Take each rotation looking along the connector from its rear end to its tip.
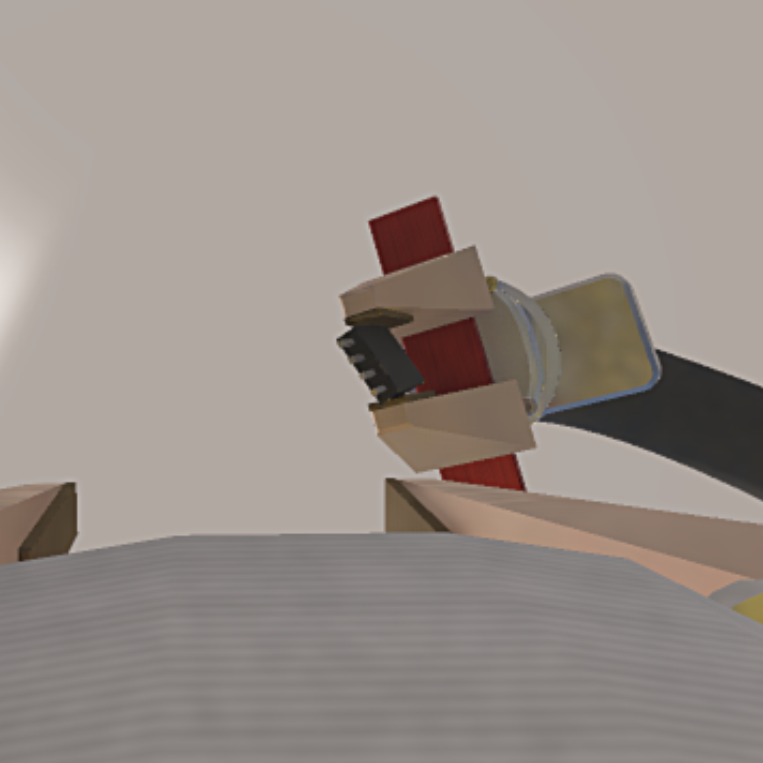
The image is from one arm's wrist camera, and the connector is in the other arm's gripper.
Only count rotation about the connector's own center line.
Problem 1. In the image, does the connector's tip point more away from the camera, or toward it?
Toward
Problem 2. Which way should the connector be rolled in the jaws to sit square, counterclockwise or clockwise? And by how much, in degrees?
18° counterclockwise
